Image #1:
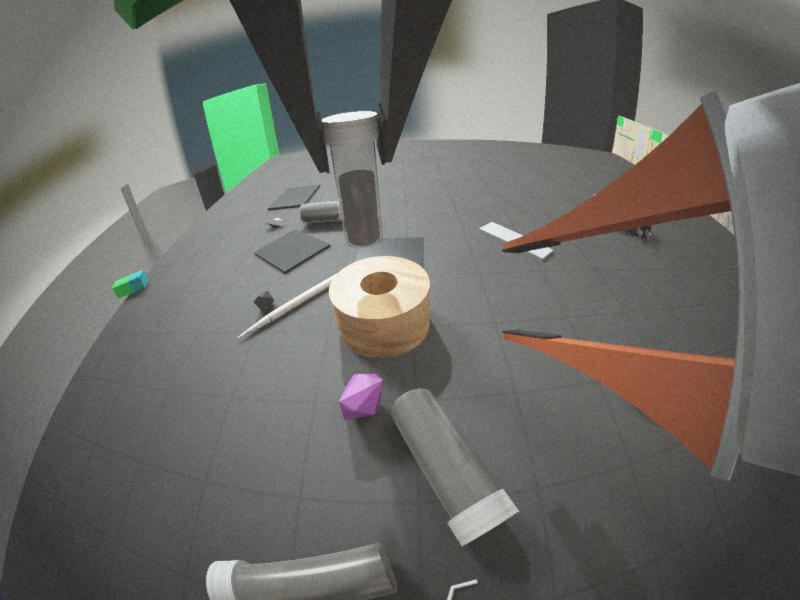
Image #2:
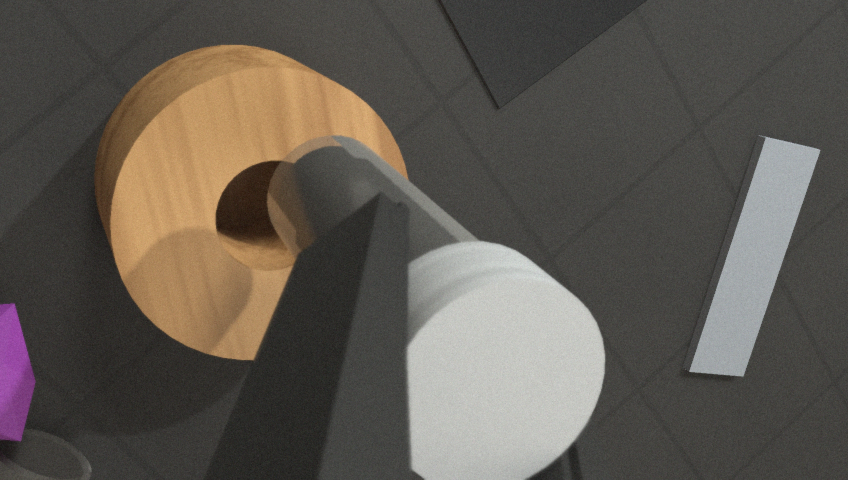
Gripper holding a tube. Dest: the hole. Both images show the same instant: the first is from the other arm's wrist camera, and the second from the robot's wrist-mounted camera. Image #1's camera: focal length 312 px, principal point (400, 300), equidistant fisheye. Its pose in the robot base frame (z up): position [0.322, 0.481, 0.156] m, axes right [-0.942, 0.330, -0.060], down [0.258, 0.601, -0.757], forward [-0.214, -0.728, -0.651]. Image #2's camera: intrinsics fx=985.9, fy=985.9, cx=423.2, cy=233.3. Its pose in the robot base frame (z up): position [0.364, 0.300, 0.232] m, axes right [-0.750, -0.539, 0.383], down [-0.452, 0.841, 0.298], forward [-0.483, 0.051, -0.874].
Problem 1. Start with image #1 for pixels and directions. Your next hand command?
Tilt the tube's tail end 3 degrees away from the viewer, pivoting on its tip. Move the tube 5 mm to the right and 11 mm toward the viewer. Then guide it straight in.
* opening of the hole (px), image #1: (378, 282)
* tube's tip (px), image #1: (364, 239)
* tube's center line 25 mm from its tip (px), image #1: (359, 203)
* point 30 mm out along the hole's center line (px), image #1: (373, 242)
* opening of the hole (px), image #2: (273, 216)
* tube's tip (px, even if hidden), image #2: (328, 195)
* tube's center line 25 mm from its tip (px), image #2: (369, 241)
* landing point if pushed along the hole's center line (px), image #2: (290, 161)
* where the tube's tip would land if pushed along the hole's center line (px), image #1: (369, 273)
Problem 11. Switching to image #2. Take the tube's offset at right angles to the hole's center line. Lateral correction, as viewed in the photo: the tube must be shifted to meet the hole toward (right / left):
Left
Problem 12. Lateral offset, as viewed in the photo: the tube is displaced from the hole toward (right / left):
Right
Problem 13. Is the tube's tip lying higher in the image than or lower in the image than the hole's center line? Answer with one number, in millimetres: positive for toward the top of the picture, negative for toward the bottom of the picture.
12
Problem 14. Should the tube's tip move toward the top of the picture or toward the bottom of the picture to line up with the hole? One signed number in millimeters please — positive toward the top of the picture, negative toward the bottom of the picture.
-12
